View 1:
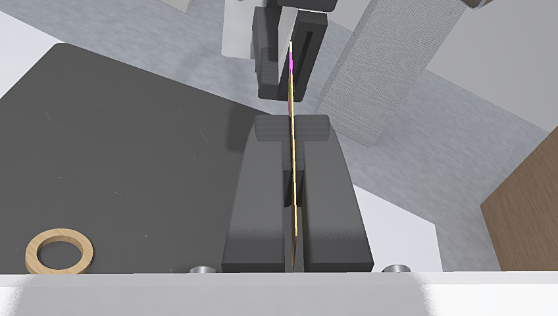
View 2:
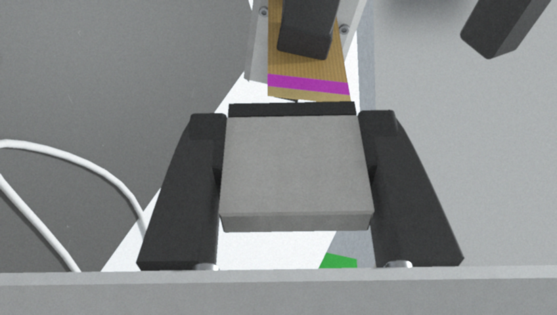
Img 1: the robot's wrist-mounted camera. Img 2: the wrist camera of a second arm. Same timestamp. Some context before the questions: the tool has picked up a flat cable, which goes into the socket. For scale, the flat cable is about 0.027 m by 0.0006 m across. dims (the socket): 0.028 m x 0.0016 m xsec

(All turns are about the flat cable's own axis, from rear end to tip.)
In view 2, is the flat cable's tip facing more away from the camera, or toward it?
Toward
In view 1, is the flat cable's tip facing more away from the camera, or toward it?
Away
